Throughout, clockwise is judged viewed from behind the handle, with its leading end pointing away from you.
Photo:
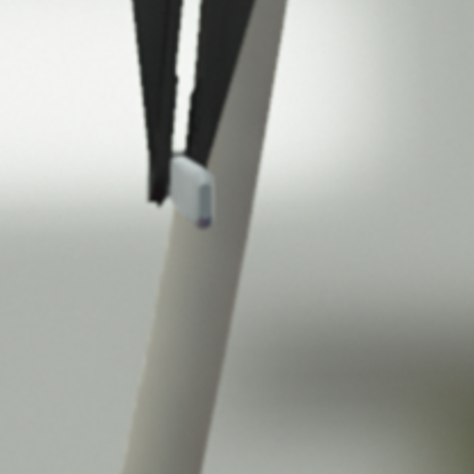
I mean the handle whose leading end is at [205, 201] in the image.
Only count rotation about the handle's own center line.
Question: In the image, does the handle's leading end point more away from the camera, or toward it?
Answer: toward

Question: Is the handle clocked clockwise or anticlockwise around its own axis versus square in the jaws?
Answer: clockwise

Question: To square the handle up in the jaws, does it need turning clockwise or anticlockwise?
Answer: anticlockwise
